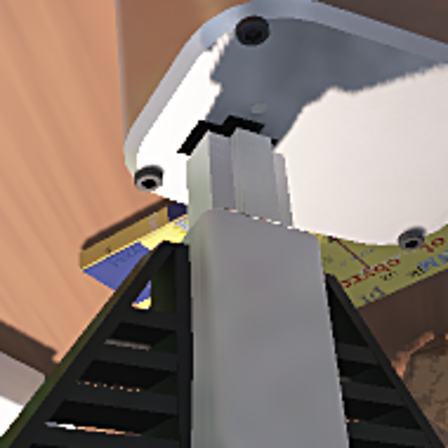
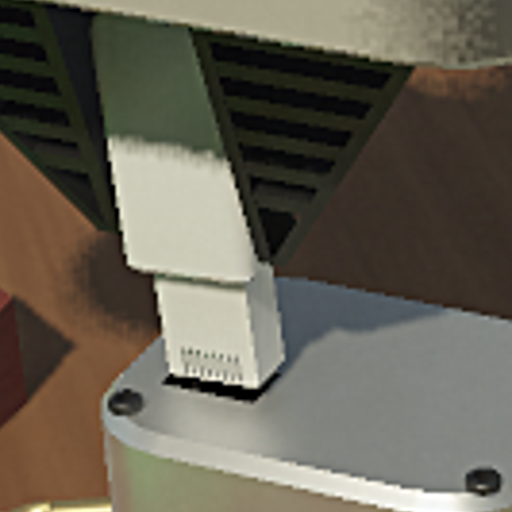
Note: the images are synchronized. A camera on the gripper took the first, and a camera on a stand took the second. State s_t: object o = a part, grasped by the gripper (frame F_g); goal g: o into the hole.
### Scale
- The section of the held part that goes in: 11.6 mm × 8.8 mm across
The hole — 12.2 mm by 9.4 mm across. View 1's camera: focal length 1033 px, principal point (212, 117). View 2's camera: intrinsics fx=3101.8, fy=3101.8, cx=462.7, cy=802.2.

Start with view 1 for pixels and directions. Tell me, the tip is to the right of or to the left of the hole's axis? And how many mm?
right, 0.8 mm

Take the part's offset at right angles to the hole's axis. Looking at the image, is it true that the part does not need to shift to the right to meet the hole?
Yes

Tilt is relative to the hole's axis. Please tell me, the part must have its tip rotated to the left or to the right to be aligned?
To the left.

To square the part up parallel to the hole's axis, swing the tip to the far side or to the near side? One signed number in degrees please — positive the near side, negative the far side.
2

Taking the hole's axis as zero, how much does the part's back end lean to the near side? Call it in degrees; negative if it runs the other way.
2

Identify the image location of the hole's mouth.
(227, 146)

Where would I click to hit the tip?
(234, 156)

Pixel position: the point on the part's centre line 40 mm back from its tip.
(258, 433)

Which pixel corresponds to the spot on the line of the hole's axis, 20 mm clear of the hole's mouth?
(245, 269)

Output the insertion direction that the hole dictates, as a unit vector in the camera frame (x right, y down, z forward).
[-0.10, -0.74, 0.66]

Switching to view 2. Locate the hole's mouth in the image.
(221, 378)

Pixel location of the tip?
(227, 368)

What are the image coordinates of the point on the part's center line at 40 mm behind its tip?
(180, 45)

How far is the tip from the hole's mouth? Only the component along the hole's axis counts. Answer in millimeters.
1.6 mm

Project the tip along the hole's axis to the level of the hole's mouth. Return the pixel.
(228, 380)

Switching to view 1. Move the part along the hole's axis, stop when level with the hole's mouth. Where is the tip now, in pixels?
(233, 148)
